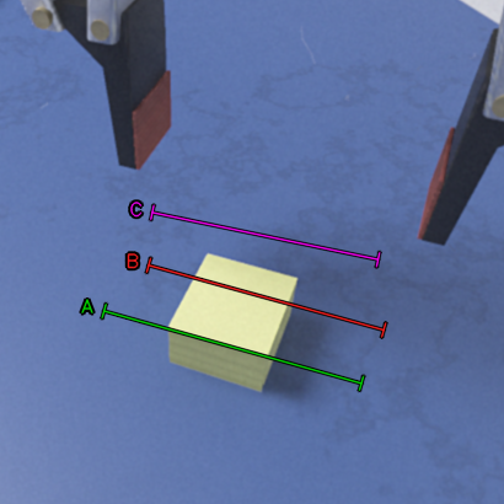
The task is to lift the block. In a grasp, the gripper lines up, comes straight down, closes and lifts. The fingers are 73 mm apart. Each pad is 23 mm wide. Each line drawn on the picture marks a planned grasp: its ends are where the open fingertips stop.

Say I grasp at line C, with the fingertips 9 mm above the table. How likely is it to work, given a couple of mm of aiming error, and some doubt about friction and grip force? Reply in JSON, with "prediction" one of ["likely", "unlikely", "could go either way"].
{"prediction": "unlikely"}
